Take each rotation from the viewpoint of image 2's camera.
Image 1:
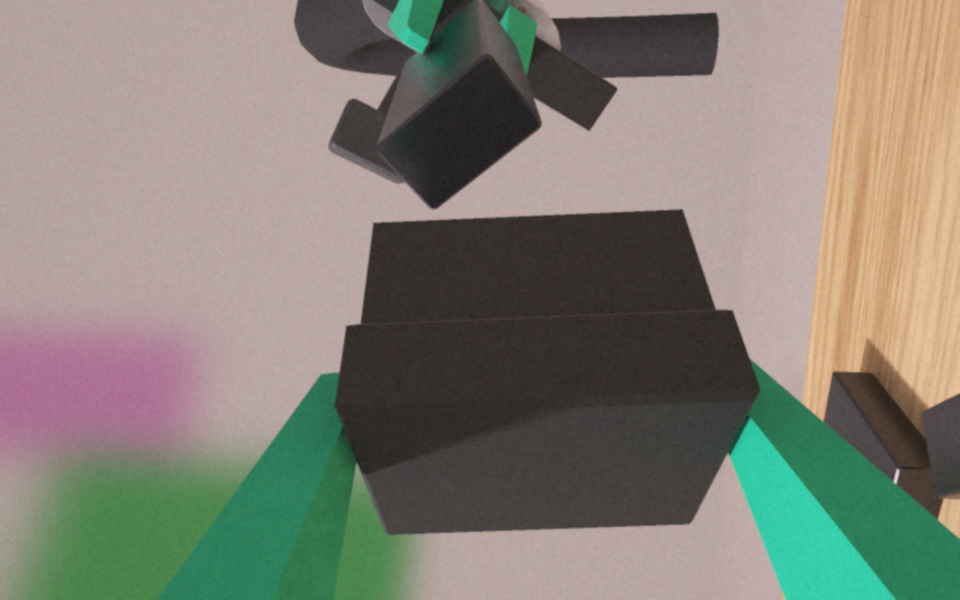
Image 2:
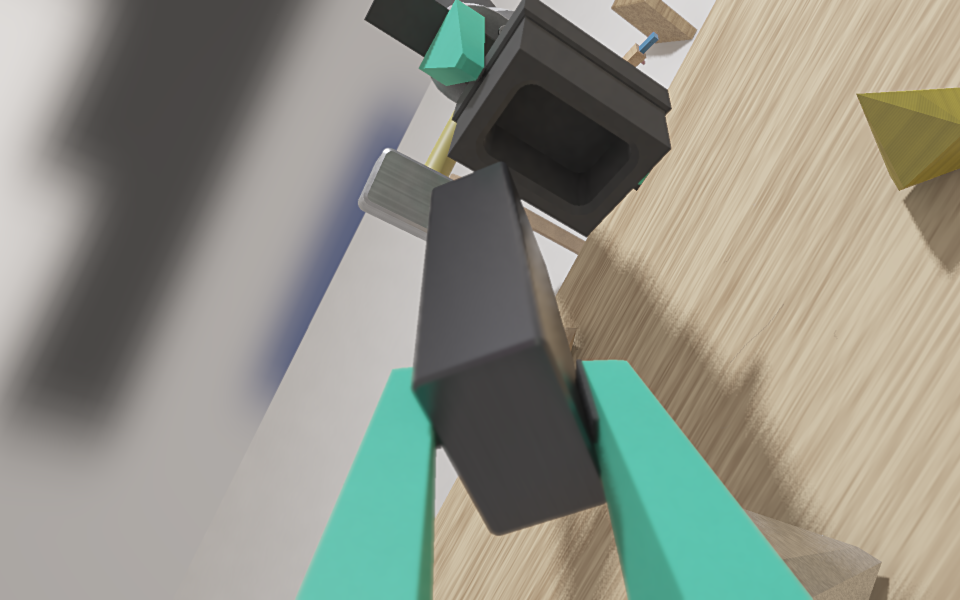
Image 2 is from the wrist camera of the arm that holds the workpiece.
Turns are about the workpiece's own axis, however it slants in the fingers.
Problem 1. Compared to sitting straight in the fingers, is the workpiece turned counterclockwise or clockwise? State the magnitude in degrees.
counterclockwise, 21°
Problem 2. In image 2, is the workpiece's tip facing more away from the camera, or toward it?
away
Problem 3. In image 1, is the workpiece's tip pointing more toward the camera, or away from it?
toward
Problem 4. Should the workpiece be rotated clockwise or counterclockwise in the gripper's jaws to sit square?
clockwise
